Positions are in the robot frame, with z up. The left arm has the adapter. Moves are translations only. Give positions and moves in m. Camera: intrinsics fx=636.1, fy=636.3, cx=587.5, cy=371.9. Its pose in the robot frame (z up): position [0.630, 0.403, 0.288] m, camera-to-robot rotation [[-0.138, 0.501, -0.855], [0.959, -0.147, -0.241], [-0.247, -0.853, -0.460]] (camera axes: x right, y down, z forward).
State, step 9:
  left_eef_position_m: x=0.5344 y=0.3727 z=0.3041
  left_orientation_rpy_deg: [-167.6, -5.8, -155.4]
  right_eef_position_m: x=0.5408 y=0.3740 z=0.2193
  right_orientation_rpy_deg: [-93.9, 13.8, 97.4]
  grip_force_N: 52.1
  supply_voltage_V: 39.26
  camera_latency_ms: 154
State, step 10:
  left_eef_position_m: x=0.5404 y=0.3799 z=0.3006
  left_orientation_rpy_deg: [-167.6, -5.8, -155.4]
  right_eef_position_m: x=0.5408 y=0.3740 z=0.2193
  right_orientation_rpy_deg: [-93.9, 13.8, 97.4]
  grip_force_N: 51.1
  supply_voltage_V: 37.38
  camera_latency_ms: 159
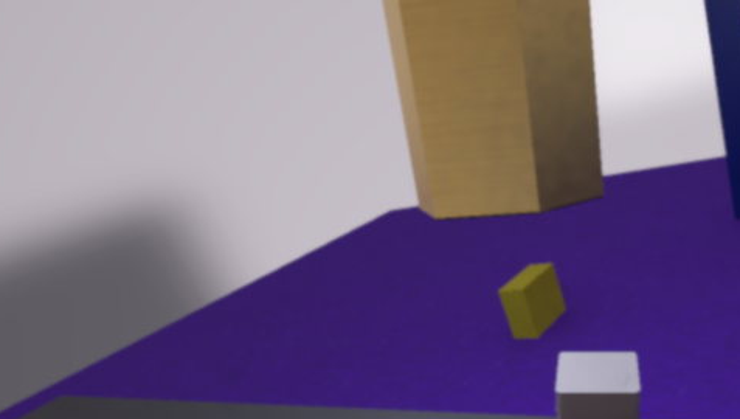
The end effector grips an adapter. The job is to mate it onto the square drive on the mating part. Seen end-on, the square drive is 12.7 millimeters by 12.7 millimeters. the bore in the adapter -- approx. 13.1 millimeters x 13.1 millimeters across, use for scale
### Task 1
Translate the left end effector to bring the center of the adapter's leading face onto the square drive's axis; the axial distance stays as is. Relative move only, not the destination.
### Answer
x=-0.0020 y=0.0115 z=-0.0028
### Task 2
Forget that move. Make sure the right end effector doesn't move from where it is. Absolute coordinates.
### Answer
x=0.5408 y=0.3740 z=0.2193
